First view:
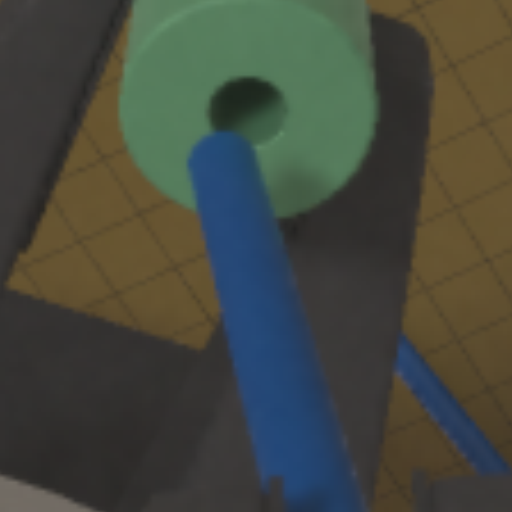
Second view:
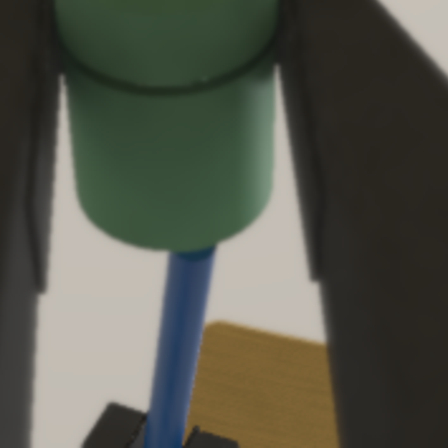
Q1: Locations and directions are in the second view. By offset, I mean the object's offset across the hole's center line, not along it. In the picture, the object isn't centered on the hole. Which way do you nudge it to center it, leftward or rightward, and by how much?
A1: Leftward, 2 mm

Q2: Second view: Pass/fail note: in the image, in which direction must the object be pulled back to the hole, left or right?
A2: Left

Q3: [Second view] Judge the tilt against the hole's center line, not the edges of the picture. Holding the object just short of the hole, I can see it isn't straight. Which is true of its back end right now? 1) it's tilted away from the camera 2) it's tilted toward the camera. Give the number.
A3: 1

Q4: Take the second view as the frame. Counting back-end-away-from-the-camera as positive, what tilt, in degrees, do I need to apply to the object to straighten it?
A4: -6 degrees

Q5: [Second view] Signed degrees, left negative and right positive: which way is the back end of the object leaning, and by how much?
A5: -5°

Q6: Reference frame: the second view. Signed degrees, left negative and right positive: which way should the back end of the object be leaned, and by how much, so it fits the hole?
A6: +5°
